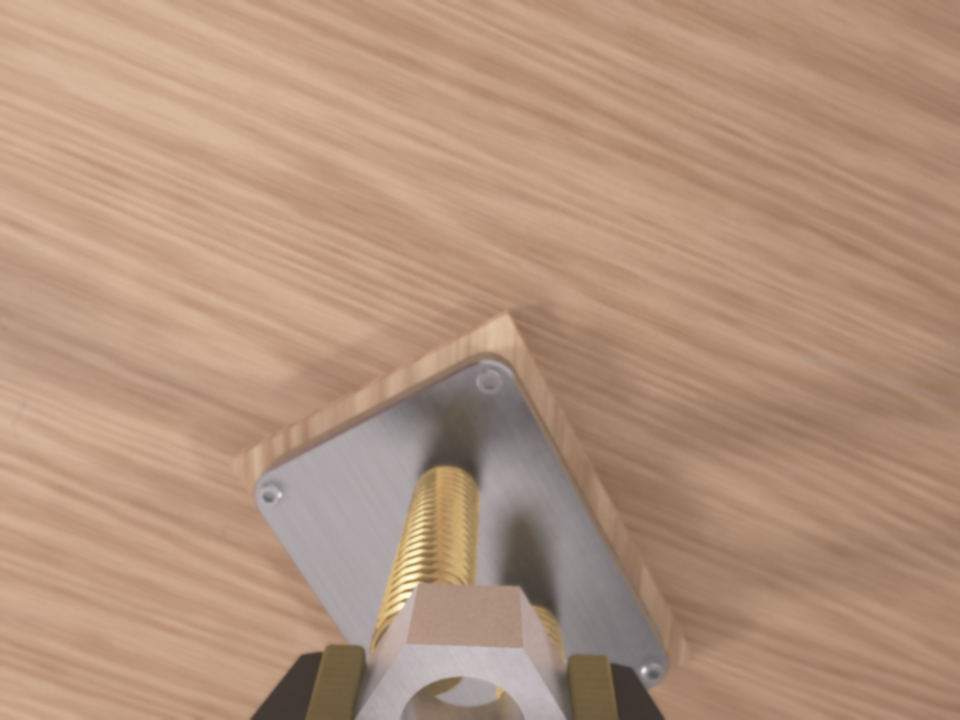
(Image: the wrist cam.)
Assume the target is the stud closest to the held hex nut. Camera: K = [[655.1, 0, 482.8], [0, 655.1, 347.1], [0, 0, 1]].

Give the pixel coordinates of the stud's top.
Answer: (420, 656)
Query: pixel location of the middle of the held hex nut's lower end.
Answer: (467, 659)
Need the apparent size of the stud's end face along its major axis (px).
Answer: 95 px
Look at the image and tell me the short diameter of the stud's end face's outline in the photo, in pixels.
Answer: 81 px
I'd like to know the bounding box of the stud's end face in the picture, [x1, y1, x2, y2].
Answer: [373, 615, 467, 697]
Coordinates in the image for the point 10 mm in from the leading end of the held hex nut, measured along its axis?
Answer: (463, 710)
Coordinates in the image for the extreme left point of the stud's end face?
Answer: (373, 651)
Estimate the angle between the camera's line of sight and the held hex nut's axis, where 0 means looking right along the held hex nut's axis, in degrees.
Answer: 38.8°
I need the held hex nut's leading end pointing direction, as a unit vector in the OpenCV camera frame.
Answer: [0.02, -0.23, 0.97]
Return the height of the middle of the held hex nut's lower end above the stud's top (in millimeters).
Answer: 1.1 mm
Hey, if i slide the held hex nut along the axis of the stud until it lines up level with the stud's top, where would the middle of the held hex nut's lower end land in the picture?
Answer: (467, 654)
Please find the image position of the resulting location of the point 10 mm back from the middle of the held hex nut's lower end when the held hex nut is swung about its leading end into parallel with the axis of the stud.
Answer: (463, 710)
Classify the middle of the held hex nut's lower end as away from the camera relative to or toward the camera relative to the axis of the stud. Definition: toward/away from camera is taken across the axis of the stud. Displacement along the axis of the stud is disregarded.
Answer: toward
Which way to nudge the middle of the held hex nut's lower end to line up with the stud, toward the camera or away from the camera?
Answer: away
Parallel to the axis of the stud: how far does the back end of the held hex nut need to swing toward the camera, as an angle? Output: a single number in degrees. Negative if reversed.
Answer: 0.0
